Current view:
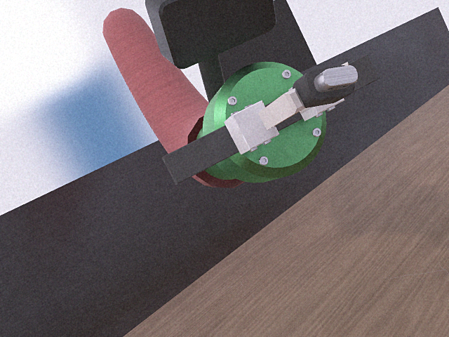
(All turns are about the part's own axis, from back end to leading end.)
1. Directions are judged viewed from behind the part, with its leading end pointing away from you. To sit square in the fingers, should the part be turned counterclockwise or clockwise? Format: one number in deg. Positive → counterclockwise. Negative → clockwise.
-16
